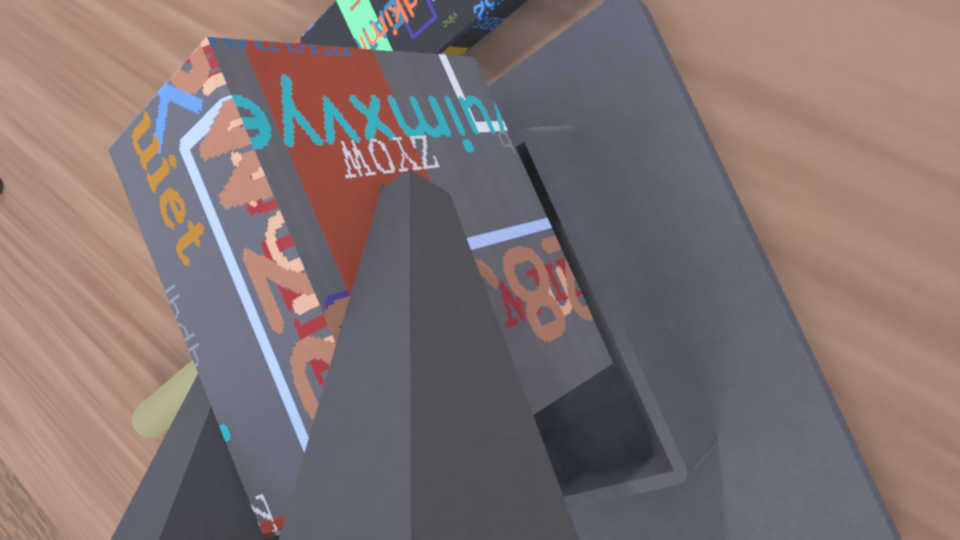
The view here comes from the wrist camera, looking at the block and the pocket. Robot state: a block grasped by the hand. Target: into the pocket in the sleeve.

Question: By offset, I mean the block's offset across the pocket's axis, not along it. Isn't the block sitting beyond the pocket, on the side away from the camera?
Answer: Yes

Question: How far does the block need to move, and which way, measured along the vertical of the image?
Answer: 19.0 mm toward the bottom

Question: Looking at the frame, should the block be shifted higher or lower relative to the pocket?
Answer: Lower

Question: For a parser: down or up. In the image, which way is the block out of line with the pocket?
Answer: up
